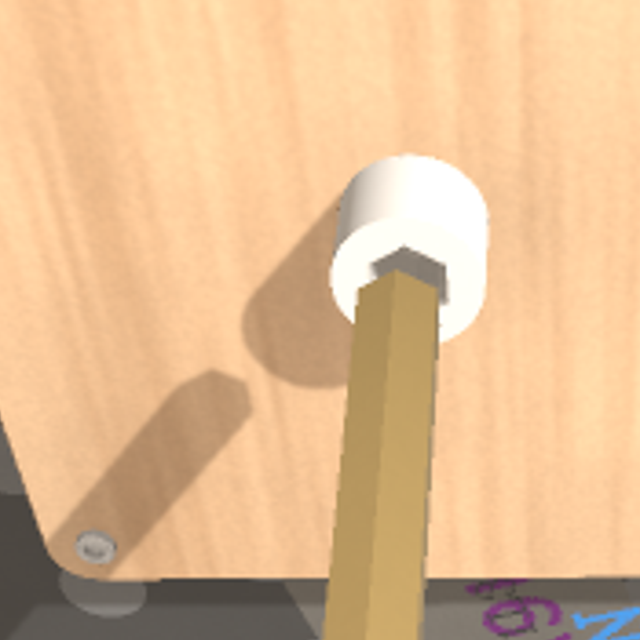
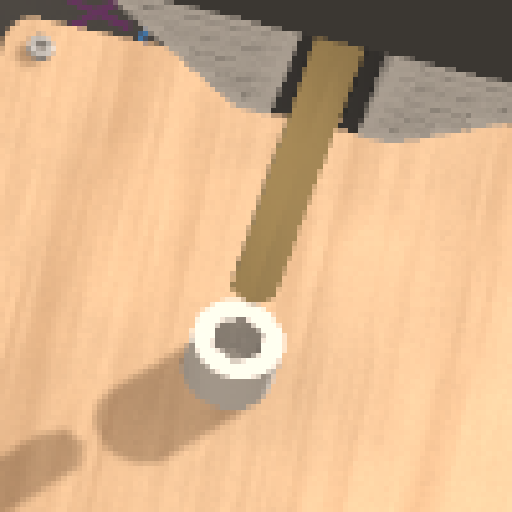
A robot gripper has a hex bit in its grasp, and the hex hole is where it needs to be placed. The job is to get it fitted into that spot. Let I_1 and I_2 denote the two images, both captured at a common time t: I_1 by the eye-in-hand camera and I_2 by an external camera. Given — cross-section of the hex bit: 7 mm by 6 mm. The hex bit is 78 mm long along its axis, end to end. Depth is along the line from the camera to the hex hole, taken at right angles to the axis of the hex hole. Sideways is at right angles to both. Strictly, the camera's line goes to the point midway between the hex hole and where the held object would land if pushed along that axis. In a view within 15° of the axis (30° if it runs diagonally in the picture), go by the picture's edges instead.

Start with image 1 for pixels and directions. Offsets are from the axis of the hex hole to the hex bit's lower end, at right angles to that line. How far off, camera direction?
4.0 mm too close to the camera.
